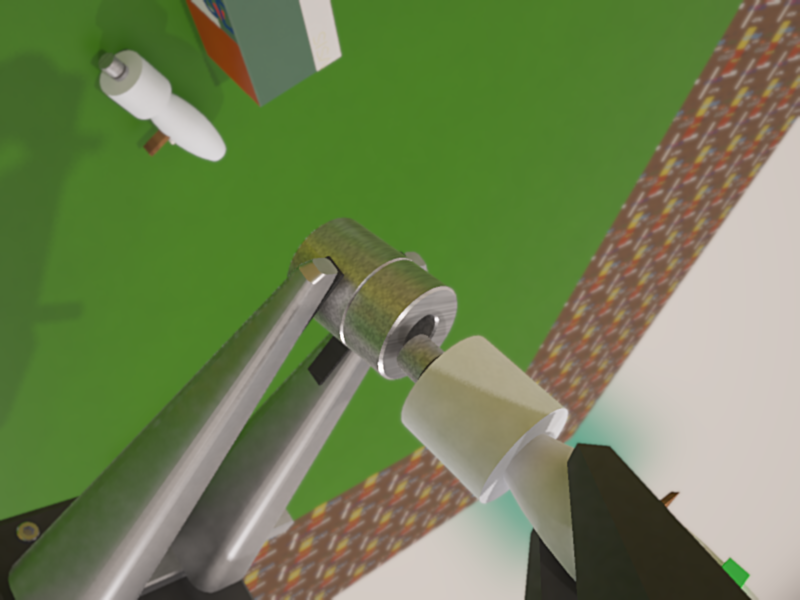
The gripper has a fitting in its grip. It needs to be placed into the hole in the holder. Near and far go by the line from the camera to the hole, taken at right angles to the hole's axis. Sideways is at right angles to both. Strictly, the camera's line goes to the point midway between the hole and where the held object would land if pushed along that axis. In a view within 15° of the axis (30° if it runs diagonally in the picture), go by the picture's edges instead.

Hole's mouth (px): (420, 335)
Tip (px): (411, 350)
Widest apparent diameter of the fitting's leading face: 42 px
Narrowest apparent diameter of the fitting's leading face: 17 px
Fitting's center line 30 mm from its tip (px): (552, 482)
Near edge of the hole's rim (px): (412, 328)
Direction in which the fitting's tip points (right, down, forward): [-0.66, -0.60, 0.46]
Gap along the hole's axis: 1 mm
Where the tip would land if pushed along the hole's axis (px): (405, 345)
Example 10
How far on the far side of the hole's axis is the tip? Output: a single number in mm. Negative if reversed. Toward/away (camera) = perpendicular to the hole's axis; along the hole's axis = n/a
-2
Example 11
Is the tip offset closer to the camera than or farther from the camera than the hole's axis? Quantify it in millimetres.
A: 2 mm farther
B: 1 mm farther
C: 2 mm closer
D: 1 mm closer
C
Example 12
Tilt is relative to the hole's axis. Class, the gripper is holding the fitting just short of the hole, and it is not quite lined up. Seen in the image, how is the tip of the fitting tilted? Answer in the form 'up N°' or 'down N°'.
up 4°
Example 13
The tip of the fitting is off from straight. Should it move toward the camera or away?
away
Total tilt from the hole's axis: 5°
